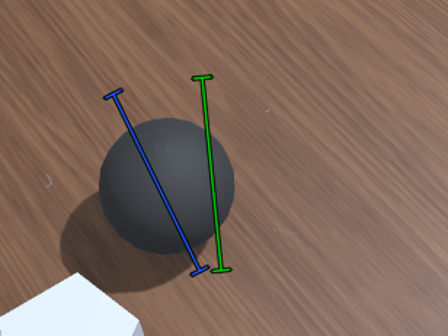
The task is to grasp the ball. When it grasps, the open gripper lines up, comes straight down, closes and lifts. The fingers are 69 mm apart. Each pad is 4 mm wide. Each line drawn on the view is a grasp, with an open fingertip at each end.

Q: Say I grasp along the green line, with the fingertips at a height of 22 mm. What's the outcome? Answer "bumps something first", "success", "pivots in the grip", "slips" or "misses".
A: slips
